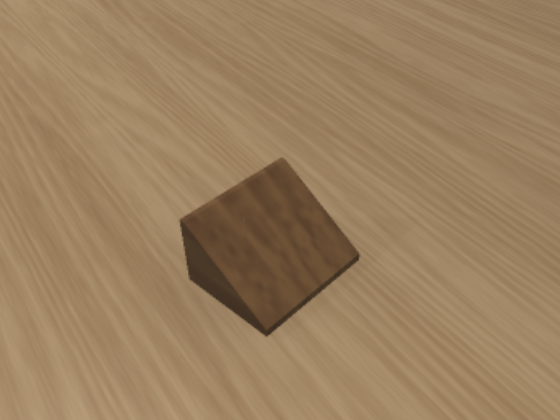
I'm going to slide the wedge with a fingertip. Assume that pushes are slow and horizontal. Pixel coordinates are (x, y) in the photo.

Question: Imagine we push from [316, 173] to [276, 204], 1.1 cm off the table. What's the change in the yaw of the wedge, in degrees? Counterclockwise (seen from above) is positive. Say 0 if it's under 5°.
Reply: 10
